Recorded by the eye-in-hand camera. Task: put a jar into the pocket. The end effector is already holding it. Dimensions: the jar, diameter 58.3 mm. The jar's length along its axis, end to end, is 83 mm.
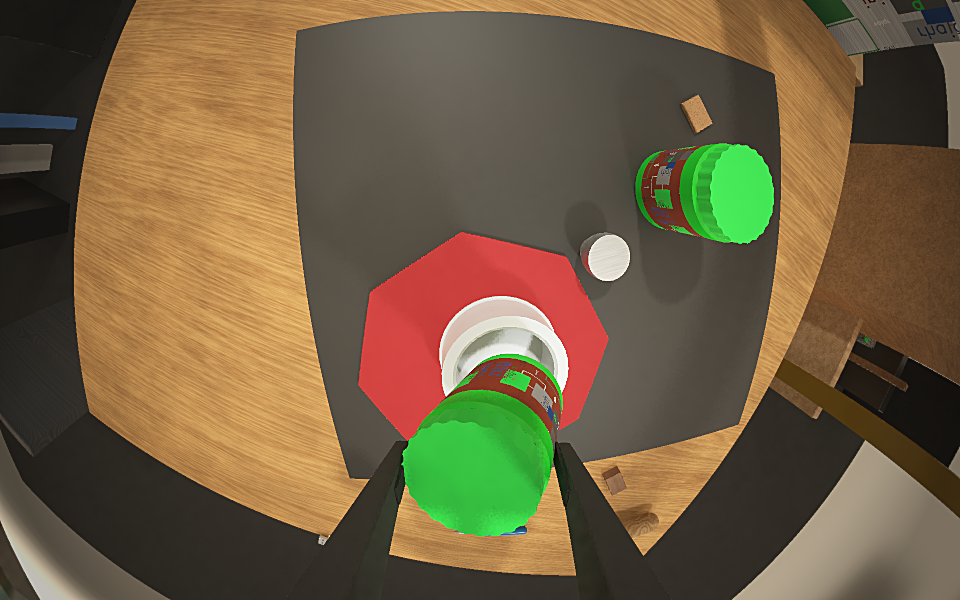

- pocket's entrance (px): (506, 376)
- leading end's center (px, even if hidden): (512, 400)
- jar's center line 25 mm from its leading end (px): (502, 419)
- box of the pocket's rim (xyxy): [456, 330, 555, 417]
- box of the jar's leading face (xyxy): [467, 356, 559, 441]
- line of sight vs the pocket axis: 30 degrees
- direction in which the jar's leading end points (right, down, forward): [0.28, -0.13, 0.95]
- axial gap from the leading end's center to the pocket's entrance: 20.8 mm
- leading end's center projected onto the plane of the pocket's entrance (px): (506, 383)

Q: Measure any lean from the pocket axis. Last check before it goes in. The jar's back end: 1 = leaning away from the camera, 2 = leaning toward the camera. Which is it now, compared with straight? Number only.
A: 2

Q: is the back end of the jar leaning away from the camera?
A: no

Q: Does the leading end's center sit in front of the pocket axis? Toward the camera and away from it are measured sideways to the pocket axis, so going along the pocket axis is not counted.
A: no

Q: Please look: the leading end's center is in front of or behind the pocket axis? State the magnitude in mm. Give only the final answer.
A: behind, 4.6 mm

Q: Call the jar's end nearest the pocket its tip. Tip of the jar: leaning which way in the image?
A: Right

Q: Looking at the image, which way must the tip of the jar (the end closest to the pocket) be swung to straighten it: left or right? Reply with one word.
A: left
